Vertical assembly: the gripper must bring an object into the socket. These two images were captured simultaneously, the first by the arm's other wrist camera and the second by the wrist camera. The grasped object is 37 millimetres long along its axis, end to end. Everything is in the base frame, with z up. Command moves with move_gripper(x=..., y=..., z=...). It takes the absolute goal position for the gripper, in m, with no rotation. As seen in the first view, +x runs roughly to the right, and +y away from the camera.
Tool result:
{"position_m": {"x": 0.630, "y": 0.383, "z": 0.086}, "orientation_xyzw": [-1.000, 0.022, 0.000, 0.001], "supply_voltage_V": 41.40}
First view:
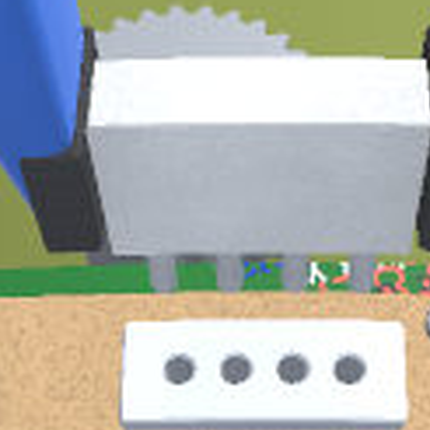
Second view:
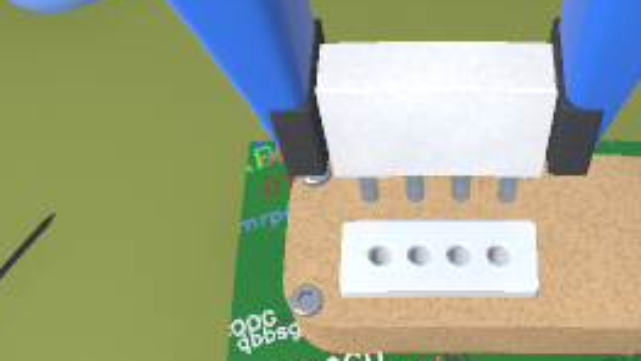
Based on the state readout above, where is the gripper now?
{"x": 0.630, "y": 0.383, "z": 0.086}

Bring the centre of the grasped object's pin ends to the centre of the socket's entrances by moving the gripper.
move_gripper(x=0.630, y=0.383, z=0.062)

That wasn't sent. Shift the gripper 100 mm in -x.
move_gripper(x=0.530, y=0.383, z=0.086)
